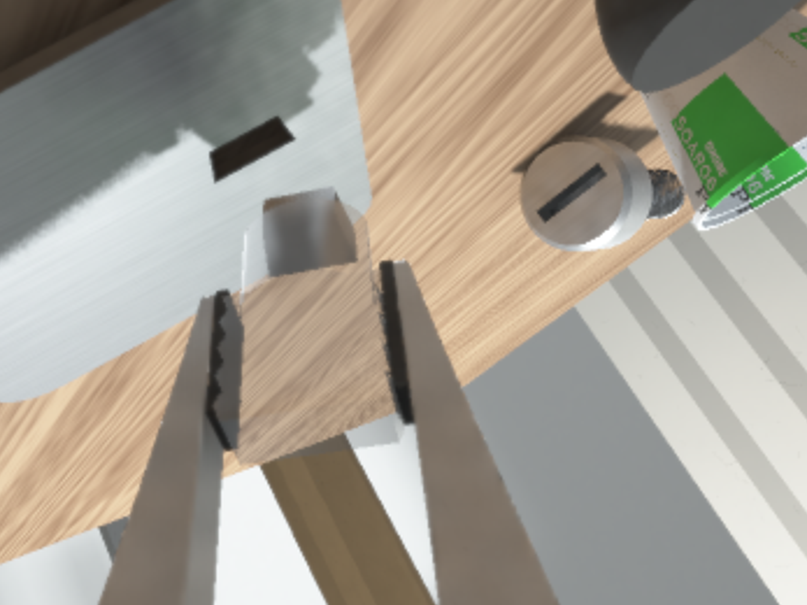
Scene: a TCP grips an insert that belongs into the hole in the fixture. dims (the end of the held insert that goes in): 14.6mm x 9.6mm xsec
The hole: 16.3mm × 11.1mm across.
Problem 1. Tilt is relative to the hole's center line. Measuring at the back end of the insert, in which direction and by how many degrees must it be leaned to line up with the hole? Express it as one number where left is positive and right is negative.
-18°
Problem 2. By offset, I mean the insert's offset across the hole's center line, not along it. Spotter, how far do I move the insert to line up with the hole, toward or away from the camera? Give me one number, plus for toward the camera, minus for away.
+1.3 mm
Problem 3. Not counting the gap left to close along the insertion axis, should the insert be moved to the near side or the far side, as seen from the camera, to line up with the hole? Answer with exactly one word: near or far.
near
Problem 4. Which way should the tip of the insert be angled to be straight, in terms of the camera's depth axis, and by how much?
Toward the camera, 32°
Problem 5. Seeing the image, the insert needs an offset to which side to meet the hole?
The left
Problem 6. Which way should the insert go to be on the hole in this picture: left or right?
left
